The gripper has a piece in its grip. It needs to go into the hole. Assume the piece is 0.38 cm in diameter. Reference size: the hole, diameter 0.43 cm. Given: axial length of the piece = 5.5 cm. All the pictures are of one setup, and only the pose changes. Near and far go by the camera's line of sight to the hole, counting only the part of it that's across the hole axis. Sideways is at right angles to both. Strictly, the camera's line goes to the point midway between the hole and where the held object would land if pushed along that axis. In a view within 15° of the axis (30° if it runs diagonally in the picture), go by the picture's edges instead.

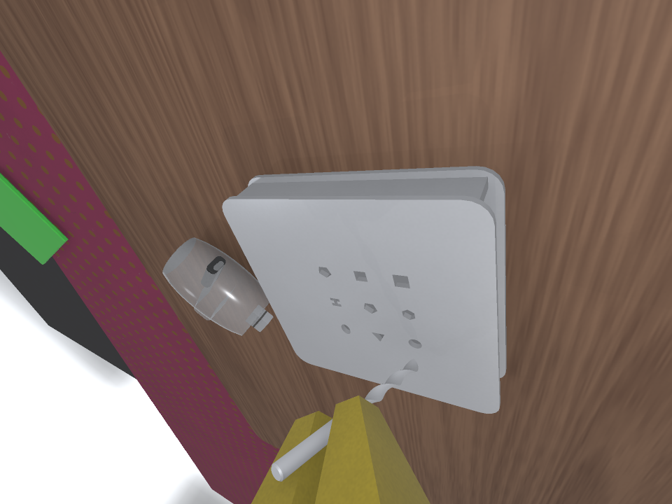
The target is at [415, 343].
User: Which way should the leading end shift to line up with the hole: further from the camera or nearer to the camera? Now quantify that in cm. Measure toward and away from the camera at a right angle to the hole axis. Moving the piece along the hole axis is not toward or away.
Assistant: 0.26 cm nearer
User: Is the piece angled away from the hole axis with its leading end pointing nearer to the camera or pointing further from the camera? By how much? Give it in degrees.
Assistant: 21.3° further
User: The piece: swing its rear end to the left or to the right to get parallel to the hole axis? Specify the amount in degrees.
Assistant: 19.3° right

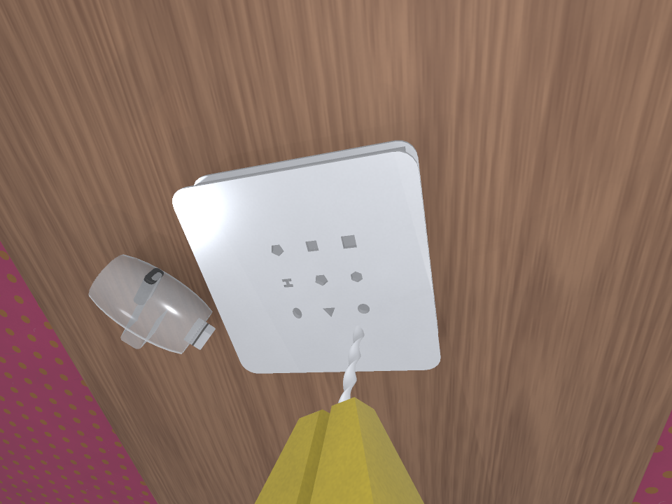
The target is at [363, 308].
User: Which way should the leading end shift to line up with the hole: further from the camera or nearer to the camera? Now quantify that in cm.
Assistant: 0.00 cm
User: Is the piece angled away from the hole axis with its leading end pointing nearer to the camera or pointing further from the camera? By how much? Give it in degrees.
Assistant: 0.0°
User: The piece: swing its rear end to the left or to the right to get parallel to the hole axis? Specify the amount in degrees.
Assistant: 0.0°

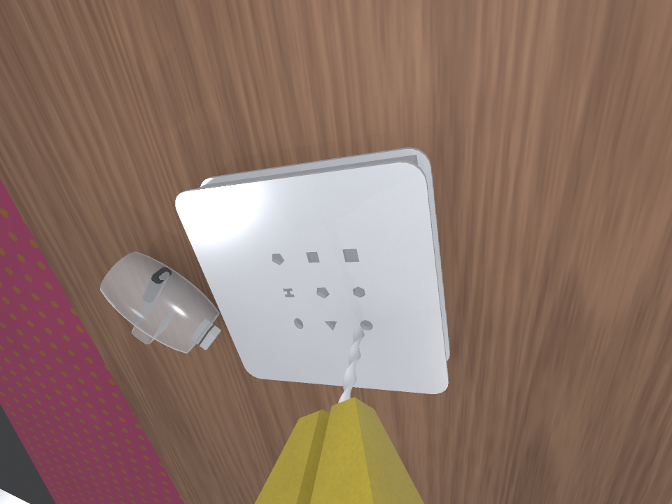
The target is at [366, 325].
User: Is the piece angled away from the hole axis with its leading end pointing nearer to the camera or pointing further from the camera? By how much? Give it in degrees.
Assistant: 3.1° further
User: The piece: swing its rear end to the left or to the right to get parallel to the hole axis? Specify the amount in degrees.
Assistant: 6.1° left

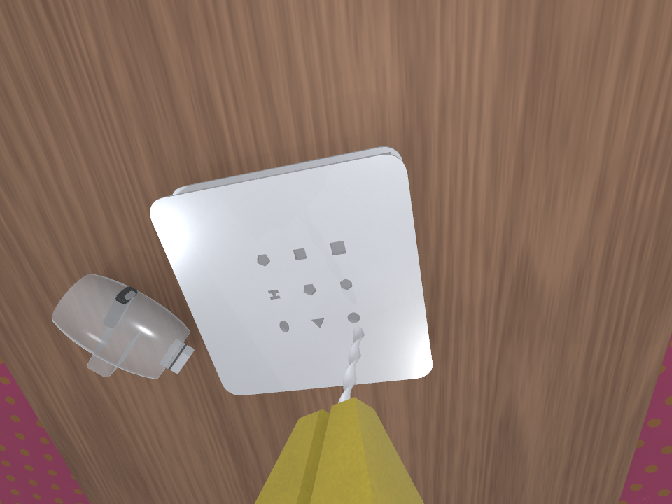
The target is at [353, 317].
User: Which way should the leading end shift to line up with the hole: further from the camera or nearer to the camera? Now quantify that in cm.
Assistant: 0.04 cm further
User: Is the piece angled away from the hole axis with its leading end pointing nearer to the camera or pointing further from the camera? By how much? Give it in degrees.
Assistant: 4.0° nearer
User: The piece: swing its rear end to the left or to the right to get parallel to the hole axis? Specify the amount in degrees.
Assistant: 5.5° right

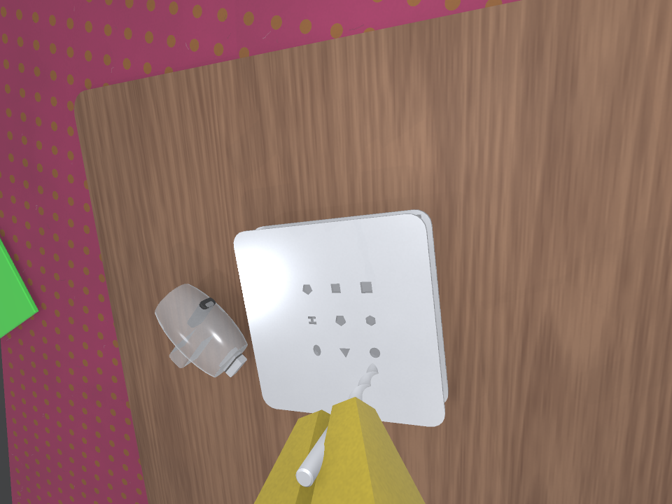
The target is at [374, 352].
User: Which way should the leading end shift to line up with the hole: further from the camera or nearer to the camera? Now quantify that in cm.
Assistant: 0.75 cm further
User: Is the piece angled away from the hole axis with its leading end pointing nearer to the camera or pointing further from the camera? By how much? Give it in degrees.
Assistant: 6.8° further

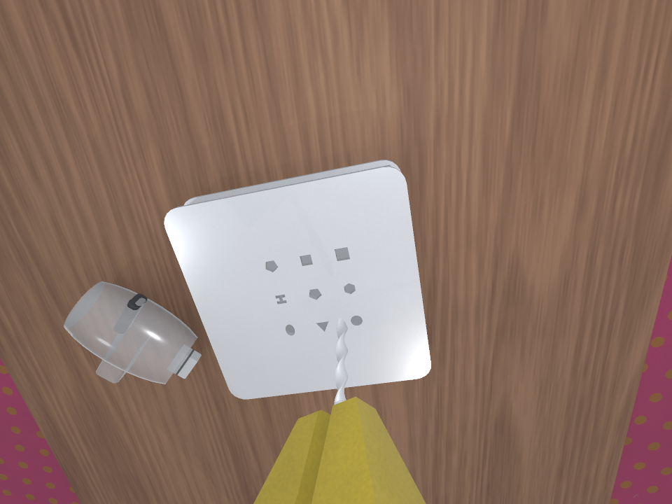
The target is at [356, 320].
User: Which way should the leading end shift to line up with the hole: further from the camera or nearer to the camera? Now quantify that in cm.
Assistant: 0.71 cm further
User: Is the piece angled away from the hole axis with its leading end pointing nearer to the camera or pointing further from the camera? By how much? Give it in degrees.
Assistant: 10.5° nearer
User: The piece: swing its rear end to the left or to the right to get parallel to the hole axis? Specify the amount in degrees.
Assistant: 2.3° left

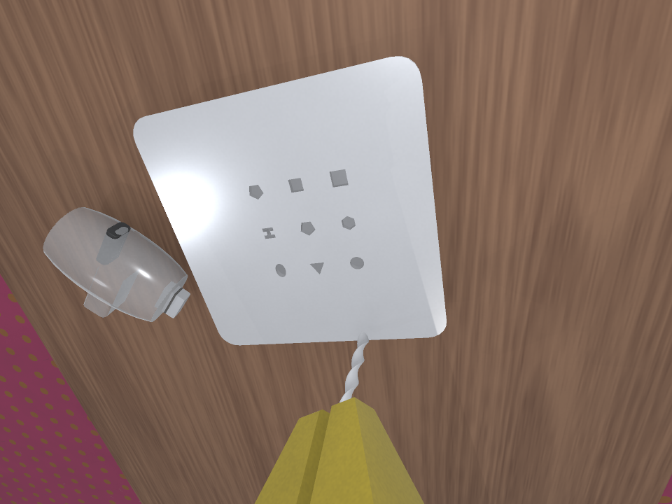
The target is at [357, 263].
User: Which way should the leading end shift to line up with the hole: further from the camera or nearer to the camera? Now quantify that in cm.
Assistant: 2.49 cm nearer
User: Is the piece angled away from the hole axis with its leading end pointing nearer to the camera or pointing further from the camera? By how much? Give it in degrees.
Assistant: 2.7° further
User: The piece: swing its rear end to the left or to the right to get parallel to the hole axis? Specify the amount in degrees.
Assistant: 3.0° right

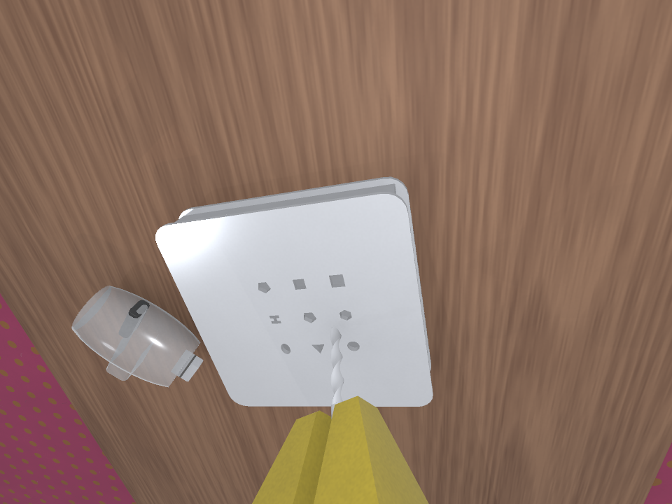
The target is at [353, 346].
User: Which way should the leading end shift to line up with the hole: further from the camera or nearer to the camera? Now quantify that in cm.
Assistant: 0.67 cm further
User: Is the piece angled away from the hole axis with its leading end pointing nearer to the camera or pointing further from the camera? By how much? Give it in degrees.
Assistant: 3.0° further
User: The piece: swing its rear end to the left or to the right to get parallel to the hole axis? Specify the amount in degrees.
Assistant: 11.4° left
